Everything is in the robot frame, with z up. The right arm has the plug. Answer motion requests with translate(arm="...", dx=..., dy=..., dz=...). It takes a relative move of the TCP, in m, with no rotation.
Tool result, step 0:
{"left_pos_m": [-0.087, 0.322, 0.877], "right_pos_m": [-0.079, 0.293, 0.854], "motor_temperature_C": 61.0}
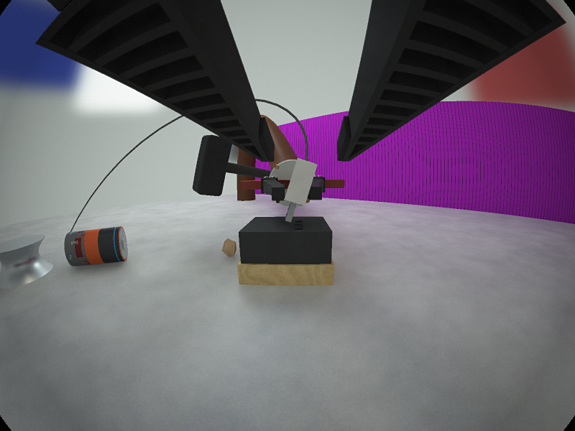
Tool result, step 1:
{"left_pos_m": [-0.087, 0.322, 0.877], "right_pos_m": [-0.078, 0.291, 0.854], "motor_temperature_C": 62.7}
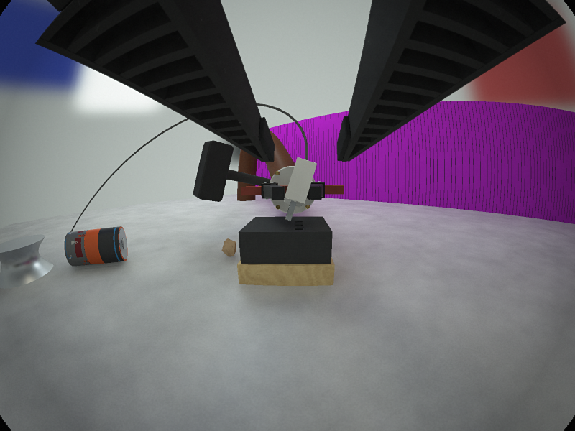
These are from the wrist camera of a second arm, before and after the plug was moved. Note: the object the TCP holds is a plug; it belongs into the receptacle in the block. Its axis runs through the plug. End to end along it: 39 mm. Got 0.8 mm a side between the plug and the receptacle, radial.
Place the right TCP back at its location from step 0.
translate(arm="right", dx=-0.001, dy=0.002, dz=0.000)
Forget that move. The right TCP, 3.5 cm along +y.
translate(arm="right", dx=0.000, dy=0.035, dz=0.000)
